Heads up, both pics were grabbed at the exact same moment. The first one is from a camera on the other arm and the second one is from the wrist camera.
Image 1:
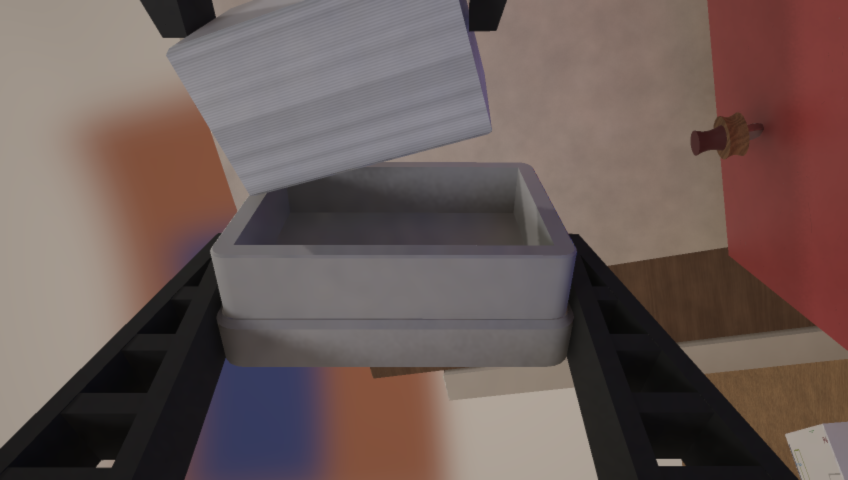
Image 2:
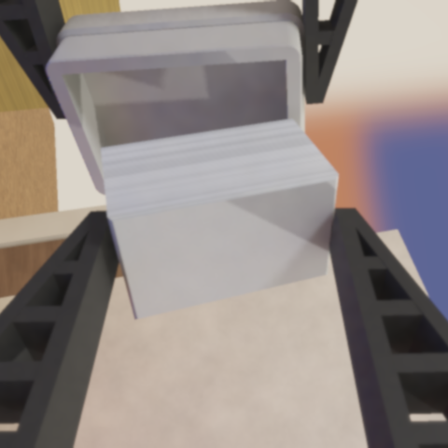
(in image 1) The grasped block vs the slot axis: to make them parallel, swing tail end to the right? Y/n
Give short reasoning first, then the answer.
Leading end at [375, 133]
20 mm back along its center line: [337, 37]
If it were straight, that would be at [371, 30]
The difference has a component of 34.0 px to the left
At about 5.4 px/mm, that's 34.0 / 5.4 = 6.3 mm
Its tail end leans asin(6.3 / 20) = 18° that way, so its leading end points to the right
So: Yes

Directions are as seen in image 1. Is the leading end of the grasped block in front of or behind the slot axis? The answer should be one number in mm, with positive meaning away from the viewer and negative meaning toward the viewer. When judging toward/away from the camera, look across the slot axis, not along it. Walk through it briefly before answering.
Image 1: leading end at [375, 133], slot at [398, 199]
Image 2: leading end at [205, 181], slot at [186, 131]
Let g be the gap along the axis, d the offset away from image 1's camera, and s the offset to the right in image 1
s ≈ -4.2 mm
In image 1 it looks 13.7 mm out along the axis: 0.91 g + 0.42 d + 0.01 s = 13.7
In image 2 it looks 11.9 mm out along the axis: 0.58 g + 0.75 d + 0.32 s = 11.9
Solving: g = 10.8 mm, d = 9.3 mm
So: 9.3

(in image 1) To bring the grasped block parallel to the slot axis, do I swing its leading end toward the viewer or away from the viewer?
Toward

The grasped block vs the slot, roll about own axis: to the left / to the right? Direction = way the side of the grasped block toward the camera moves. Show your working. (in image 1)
Across its leading end, its midline runs from [276, 161] to [485, 103]
Matched to the slot, that would run from [274, 165] to [484, 100]
So it's rolled about 5° to the left
So: Left

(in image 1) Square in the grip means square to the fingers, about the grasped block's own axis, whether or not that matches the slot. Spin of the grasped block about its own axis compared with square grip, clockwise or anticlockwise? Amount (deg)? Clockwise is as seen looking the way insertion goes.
1 degree anticlockwise
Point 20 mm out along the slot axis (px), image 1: [396, 100]
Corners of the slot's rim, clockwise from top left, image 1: [283, 166], [518, 167], [554, 245], [233, 244]
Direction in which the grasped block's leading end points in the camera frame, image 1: [0.30, 0.77, 0.56]
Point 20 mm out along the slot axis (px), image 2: [176, 179]
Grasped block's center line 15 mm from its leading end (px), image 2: [218, 214]
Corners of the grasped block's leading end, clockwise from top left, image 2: [104, 148], [288, 120], [286, 208], [126, 239]
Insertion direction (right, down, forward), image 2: [0.01, -0.72, 0.70]
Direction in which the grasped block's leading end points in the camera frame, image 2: [-0.29, -0.59, 0.75]
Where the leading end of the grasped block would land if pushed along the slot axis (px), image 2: [208, 156]
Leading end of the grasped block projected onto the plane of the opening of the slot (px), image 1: [377, 182]

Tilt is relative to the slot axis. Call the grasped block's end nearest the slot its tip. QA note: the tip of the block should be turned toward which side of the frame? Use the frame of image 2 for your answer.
Right

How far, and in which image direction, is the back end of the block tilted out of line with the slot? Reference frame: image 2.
15° to the right
